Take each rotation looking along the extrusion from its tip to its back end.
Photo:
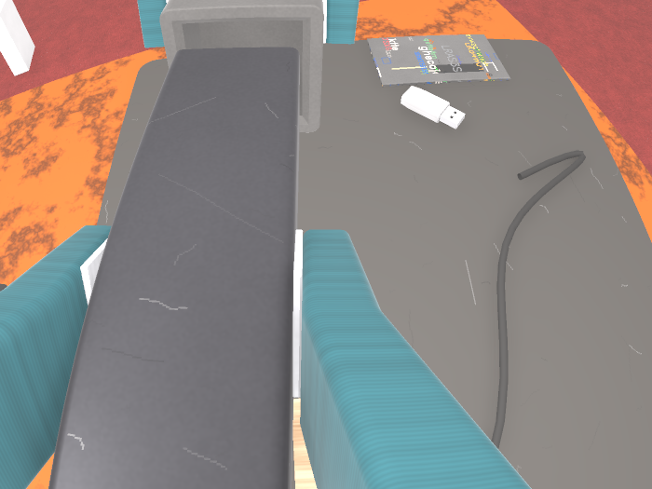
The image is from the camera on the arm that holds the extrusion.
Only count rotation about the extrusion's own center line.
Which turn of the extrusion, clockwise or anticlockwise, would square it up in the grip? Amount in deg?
0°
